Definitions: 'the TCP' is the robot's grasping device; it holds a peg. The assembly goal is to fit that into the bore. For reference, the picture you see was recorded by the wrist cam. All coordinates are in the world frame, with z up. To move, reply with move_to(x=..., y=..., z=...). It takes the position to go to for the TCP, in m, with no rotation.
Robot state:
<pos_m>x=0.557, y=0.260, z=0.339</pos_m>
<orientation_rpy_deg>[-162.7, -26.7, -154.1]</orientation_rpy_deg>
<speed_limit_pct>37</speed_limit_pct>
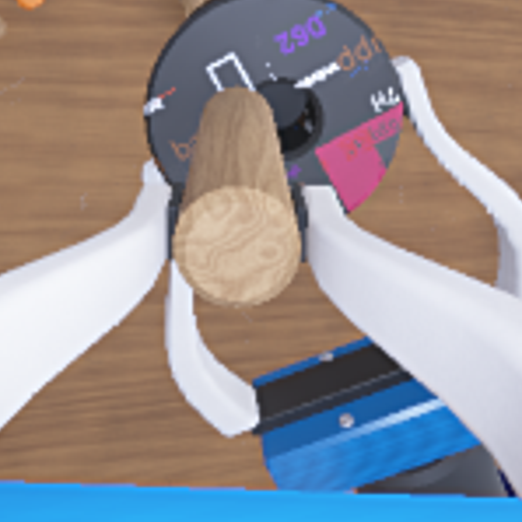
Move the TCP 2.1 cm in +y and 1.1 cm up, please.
move_to(x=0.557, y=0.281, z=0.350)
